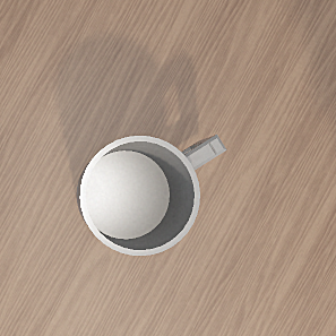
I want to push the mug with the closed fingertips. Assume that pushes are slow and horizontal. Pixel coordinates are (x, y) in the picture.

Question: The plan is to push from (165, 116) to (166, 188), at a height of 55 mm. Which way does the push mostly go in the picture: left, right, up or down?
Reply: down

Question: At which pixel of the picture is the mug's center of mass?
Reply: (137, 190)

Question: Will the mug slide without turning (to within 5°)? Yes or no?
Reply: No
